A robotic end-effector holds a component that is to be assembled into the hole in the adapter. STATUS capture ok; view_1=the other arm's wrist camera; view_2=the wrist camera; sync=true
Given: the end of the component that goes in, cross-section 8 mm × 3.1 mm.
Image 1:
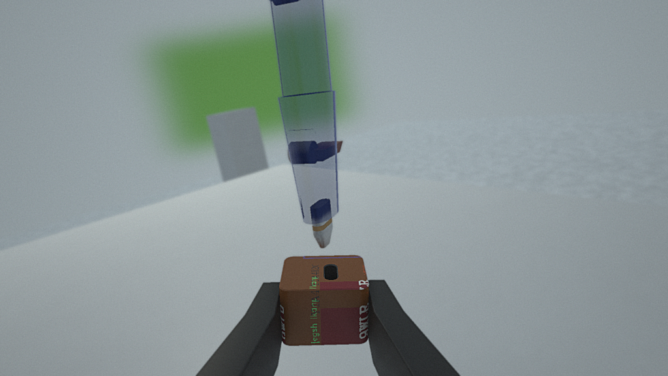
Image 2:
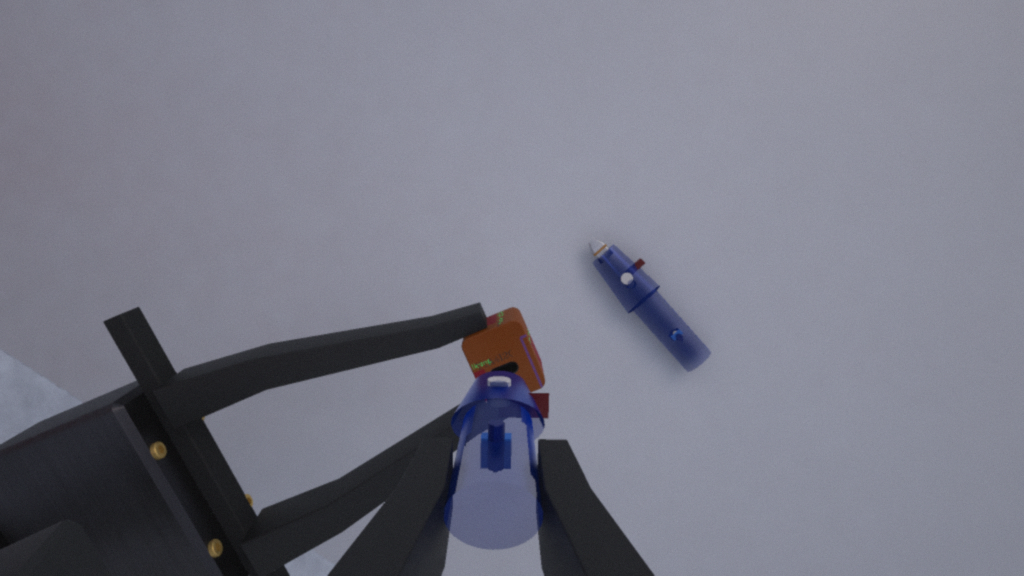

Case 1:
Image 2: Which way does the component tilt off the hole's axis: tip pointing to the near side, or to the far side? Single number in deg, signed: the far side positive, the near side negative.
5
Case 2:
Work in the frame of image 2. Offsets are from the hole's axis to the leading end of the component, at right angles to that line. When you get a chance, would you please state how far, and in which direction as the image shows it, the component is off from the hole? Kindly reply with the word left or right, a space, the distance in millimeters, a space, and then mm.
left 1.2 mm
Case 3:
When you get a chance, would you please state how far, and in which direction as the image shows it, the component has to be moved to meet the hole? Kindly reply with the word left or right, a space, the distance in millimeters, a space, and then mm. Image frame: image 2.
right 1.2 mm
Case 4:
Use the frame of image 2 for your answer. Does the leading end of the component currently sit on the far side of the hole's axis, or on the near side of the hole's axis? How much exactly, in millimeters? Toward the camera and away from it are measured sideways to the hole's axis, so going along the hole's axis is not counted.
near side, 1.1 mm
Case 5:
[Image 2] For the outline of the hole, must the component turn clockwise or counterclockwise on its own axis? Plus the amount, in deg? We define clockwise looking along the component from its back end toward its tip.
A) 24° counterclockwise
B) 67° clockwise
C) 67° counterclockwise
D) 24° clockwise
A
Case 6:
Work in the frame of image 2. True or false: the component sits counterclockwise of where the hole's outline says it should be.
False.
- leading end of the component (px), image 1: (324, 245)
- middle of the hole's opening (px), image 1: (330, 271)
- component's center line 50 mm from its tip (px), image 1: (301, 40)
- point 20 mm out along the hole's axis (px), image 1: (329, 200)
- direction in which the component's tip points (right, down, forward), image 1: [0.10, 0.96, 0.25]
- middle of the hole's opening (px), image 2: (504, 370)
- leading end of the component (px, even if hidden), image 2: (500, 376)
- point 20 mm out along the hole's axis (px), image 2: (504, 397)
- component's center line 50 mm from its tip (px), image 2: (496, 444)
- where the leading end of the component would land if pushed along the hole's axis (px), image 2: (500, 367)
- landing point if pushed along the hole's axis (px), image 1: (325, 273)
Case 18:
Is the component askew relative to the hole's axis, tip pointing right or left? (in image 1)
right
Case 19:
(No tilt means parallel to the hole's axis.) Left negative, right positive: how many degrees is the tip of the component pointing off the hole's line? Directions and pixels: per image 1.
5°
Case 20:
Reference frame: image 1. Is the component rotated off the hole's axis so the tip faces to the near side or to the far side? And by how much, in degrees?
near side, 2°
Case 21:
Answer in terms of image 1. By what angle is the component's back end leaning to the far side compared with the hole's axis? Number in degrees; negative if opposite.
2
